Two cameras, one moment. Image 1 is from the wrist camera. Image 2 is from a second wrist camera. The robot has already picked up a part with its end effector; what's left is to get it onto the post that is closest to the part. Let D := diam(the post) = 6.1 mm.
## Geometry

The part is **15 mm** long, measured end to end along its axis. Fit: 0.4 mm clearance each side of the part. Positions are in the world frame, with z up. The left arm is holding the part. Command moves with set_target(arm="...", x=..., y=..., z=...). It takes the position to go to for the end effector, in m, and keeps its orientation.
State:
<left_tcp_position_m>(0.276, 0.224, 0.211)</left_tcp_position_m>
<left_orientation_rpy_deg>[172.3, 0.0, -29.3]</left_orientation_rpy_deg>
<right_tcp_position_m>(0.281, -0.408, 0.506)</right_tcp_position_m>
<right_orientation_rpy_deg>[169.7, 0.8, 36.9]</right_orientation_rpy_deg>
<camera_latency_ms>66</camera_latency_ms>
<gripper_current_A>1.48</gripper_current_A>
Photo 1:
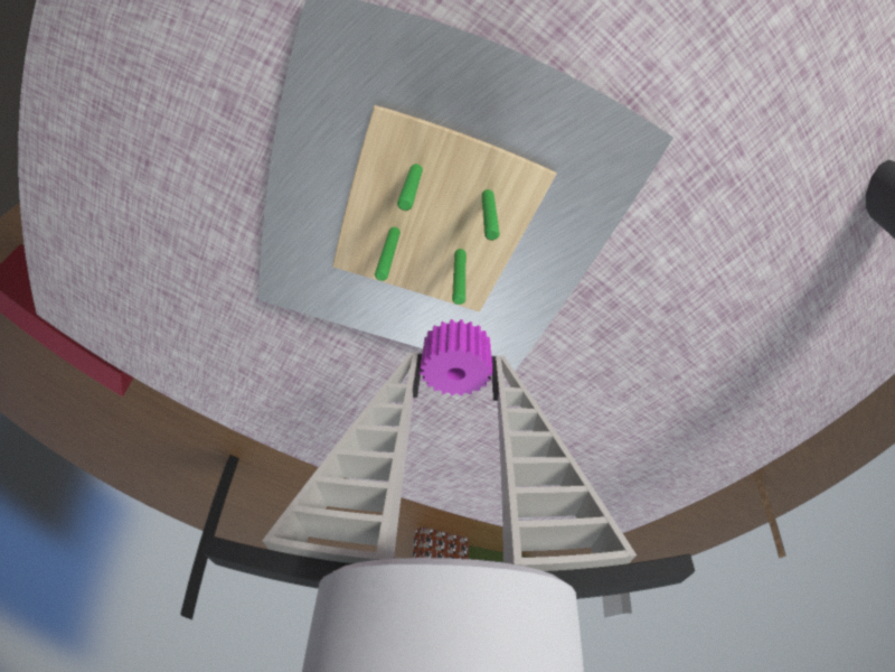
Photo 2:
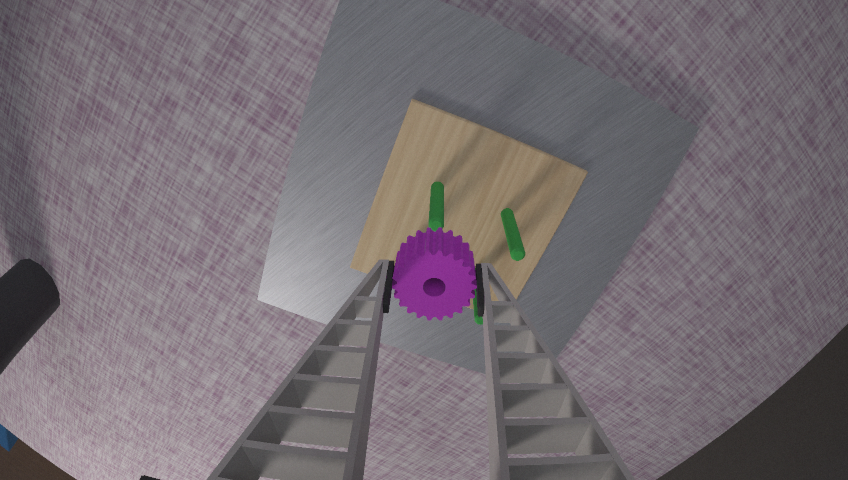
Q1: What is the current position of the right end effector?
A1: (0.281, -0.408, 0.506)

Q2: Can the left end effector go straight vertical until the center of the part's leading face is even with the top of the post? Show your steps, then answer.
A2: Now at (0.276, 0.224, 0.211)
Move by (0.000, 0.000, -0.027)
x: 0.276 + 0.000 = 0.276
y: 0.224 + 0.000 = 0.224
z: 0.211 - 0.027 = 0.184
So: set_target(arm="left", x=0.276, y=0.224, z=0.184)
